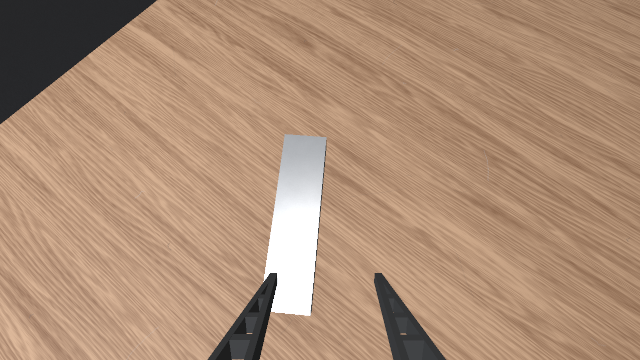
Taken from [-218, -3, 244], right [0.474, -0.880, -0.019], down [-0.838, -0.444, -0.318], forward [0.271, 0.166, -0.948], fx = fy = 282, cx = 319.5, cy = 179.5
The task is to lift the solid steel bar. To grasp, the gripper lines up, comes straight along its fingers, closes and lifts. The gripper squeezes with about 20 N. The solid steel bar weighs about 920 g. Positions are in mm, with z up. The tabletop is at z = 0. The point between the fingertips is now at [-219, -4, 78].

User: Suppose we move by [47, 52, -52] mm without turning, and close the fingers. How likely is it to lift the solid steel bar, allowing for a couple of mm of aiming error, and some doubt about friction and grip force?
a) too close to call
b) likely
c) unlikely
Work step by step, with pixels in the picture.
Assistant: Open fingertips: [262, 191] and [329, 190]
Their height above the table: 26 mm
Way in: clear.
Between the pads: nothing. They close 3 mm short of it.
Answer: c

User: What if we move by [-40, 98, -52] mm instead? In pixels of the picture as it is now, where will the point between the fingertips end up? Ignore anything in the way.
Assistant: [185, 261]

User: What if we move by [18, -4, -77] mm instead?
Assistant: [340, 258]

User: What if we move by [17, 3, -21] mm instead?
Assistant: [333, 250]

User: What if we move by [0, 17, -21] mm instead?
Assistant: [302, 264]
